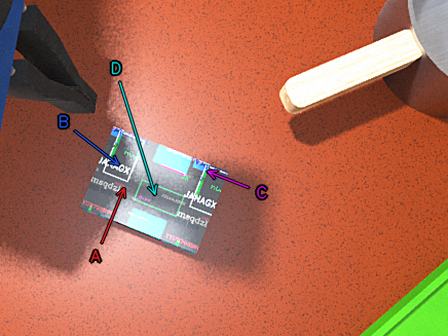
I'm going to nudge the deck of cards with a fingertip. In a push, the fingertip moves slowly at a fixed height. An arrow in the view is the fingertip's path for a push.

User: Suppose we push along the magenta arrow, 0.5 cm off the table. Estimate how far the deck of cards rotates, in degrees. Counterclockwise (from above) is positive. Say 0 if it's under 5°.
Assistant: 18
